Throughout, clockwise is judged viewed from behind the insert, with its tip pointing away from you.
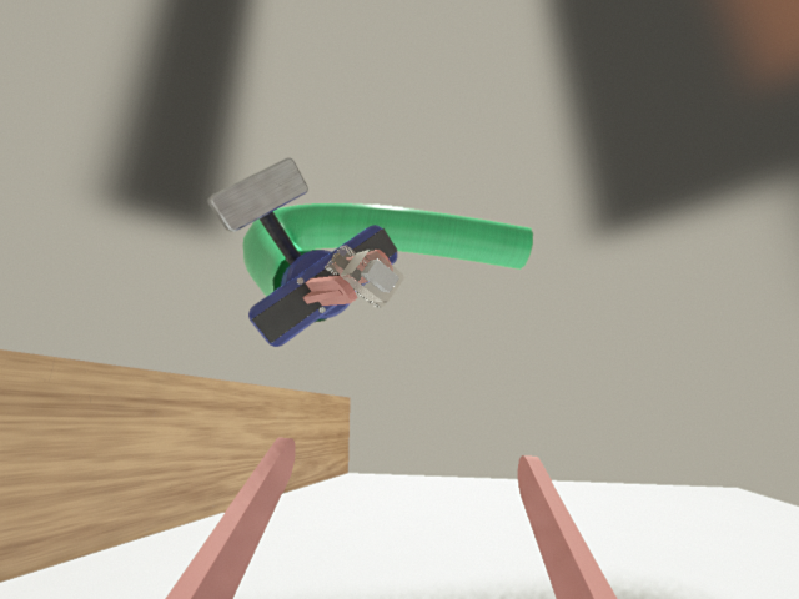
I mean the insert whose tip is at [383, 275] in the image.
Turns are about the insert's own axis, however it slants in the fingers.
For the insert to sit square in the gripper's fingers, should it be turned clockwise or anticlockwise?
anticlockwise
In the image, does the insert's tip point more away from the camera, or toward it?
toward
